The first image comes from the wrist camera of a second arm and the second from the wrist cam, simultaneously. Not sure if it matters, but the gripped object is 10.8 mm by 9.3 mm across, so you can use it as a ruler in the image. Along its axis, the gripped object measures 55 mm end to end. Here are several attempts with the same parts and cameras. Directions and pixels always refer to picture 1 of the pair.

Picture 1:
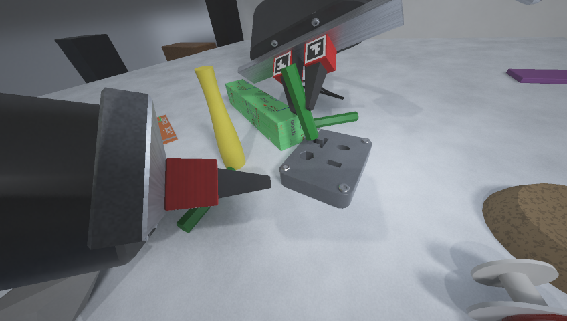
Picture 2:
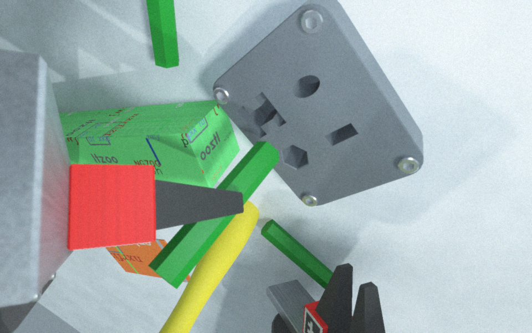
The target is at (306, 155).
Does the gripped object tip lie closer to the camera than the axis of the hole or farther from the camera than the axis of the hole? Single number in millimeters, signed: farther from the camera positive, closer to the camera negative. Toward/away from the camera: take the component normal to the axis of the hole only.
10.4

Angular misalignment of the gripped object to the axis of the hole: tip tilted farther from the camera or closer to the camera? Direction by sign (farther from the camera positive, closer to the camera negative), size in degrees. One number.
-8

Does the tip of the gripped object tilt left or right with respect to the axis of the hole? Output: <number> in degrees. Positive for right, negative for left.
18

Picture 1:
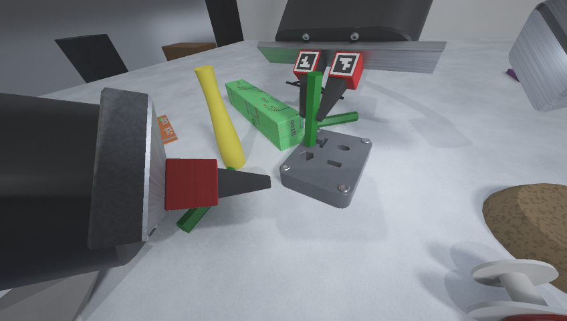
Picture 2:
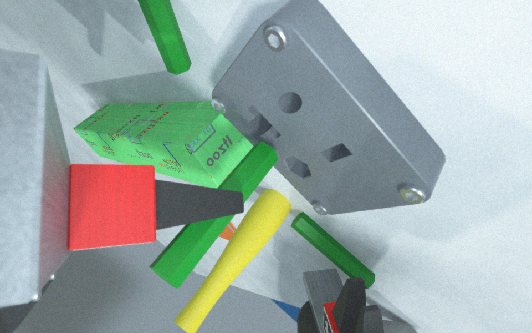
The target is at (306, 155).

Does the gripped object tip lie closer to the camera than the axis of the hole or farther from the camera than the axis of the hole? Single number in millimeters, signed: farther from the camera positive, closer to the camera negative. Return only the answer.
12.7

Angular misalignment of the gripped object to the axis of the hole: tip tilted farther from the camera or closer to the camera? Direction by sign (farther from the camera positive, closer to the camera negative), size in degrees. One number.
1

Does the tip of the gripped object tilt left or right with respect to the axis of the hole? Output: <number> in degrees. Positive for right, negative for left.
-3

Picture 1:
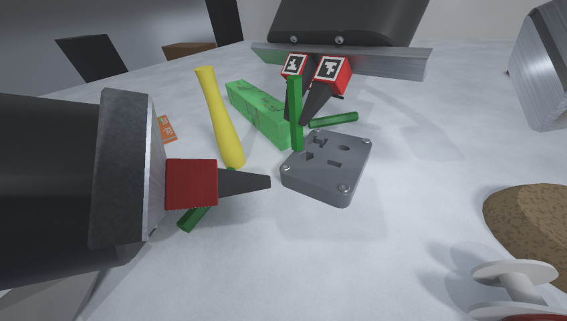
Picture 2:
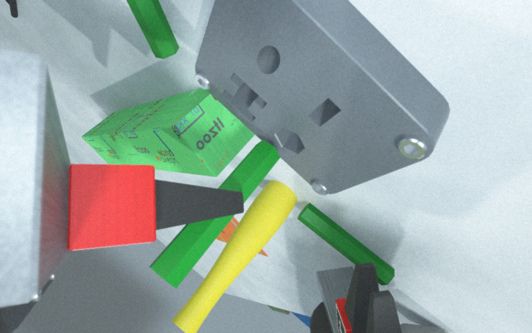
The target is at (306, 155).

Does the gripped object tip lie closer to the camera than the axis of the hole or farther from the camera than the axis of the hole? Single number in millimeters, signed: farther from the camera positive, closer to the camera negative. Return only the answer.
7.1

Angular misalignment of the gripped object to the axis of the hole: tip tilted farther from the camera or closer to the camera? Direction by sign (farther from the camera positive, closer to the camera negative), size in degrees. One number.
0

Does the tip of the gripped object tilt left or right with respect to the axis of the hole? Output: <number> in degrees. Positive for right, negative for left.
0
